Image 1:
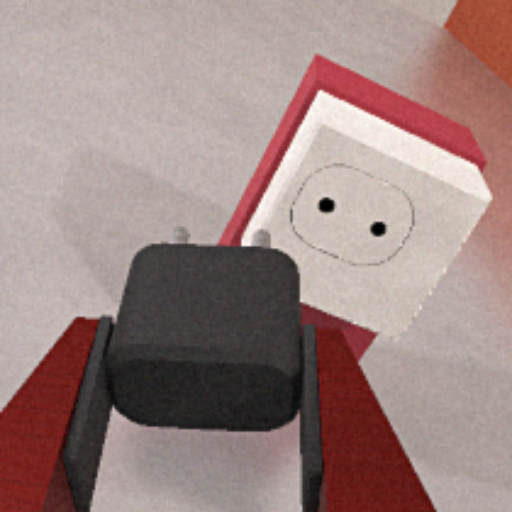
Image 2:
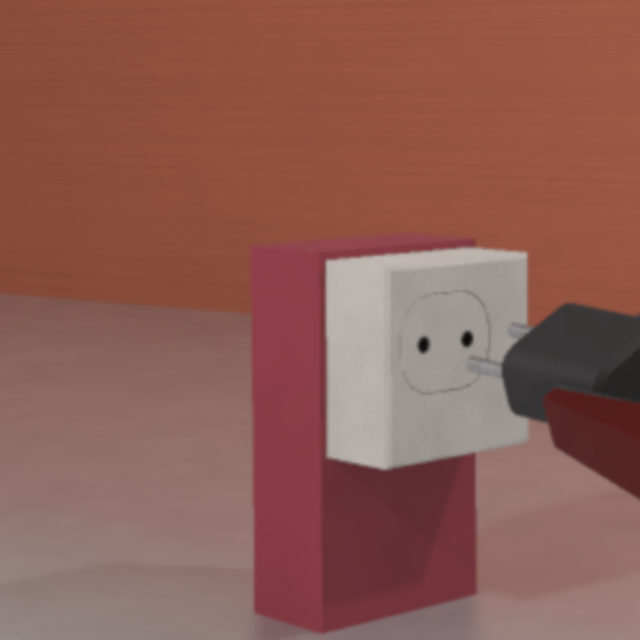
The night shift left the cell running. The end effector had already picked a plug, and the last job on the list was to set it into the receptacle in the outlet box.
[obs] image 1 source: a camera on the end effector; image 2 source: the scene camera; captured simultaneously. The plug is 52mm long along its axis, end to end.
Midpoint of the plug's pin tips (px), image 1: (220, 234)
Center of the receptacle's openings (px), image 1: (352, 217)
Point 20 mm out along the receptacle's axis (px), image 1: (355, 247)
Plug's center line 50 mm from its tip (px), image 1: (203, 389)
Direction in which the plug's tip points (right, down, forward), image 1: [-0.01, -0.45, 0.89]
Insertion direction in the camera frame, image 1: [0.03, -0.33, 0.94]
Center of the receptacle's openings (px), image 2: (445, 342)
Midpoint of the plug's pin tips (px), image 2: (490, 346)
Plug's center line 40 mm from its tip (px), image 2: (604, 372)
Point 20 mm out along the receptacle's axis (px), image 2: (490, 348)
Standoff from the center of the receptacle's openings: 6.4 cm
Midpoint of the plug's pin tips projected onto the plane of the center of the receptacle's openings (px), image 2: (343, 325)
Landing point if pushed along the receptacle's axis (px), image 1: (244, 138)

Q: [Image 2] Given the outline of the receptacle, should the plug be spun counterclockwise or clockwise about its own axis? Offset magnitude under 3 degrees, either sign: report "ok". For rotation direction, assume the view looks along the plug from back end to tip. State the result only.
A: Clockwise

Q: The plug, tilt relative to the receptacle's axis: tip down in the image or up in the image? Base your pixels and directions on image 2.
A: Up

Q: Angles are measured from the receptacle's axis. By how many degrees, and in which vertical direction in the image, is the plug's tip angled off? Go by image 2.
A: 4° up

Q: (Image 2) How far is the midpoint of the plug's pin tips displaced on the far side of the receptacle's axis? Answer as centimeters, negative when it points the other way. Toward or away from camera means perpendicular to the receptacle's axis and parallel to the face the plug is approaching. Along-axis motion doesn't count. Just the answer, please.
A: -4.4

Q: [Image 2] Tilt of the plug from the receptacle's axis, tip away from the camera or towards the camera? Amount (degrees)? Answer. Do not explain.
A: Towards, 6 degrees

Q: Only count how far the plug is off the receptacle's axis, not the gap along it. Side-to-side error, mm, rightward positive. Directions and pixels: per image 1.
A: -36 mm

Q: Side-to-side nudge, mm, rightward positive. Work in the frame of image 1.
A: 36 mm
